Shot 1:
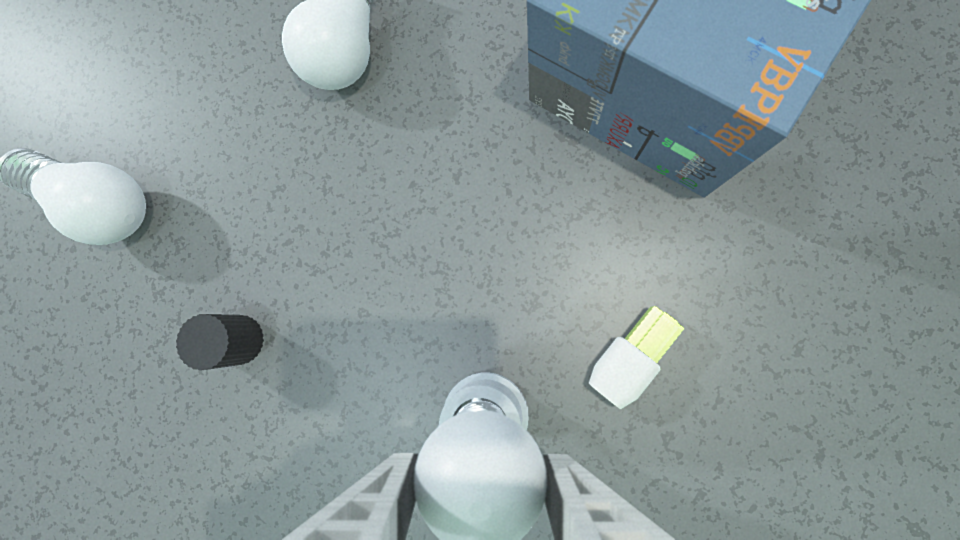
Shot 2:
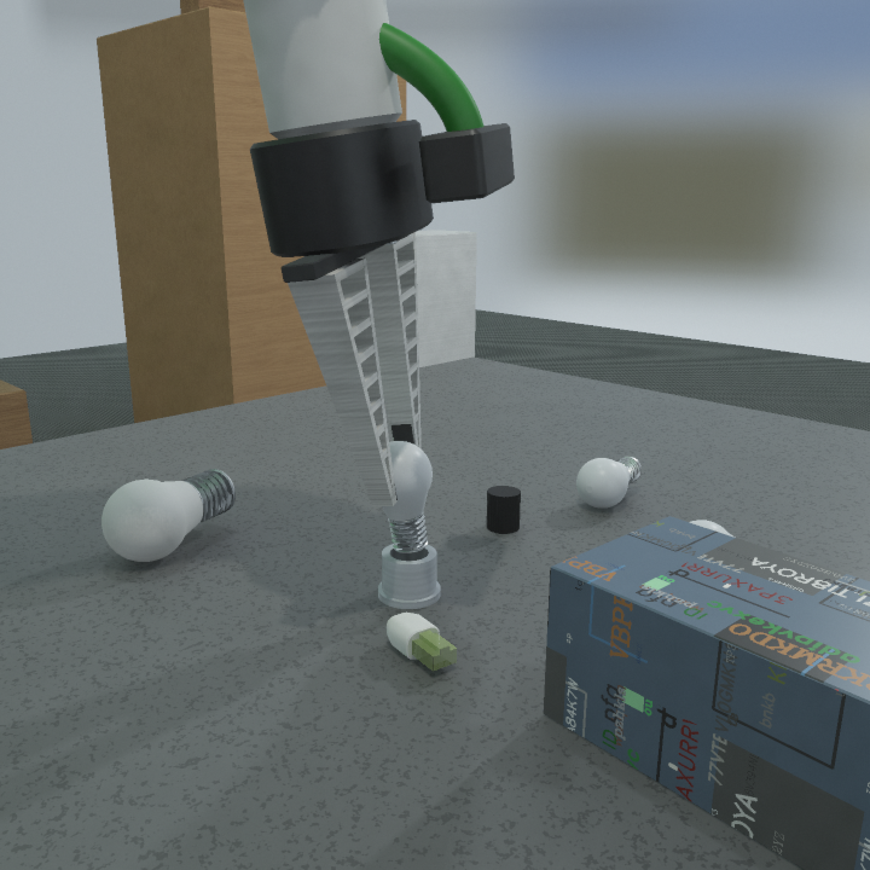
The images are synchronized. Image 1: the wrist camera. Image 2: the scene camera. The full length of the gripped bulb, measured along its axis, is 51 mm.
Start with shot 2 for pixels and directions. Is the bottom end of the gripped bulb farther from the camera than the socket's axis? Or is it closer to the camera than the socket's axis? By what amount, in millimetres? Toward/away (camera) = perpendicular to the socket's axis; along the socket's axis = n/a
1.1 mm closer
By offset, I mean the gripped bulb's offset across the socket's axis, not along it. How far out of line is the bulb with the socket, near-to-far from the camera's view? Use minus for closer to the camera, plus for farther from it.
-1.1 mm
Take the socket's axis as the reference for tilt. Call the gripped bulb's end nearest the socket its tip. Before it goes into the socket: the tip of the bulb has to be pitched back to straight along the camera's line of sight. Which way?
Toward the lens
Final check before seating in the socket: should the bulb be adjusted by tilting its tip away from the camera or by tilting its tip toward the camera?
It should be adjusted by tilting its tip 4° toward the camera.
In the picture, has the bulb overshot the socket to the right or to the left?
It has overshot to the right.
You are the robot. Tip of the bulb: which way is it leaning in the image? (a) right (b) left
a
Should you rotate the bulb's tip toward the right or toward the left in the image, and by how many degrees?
Toward the left, 8°
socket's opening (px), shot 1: (479, 427)
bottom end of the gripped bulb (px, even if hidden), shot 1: (480, 427)
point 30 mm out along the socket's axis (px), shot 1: (466, 452)
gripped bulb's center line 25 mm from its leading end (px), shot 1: (480, 459)
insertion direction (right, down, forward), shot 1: [0.11, 0.10, 0.99]
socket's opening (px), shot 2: (409, 552)
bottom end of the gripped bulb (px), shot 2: (410, 545)
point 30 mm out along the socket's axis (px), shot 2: (408, 492)
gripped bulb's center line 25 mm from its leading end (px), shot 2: (402, 496)
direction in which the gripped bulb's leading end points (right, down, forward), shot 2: [0.14, 0.93, 0.34]
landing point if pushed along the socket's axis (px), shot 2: (410, 553)
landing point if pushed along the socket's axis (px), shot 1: (482, 424)
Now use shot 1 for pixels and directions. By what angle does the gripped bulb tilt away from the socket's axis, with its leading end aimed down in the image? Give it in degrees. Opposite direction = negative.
-7
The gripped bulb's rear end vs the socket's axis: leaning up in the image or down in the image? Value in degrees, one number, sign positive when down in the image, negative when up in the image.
7
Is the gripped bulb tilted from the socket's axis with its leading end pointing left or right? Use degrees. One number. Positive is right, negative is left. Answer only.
-6
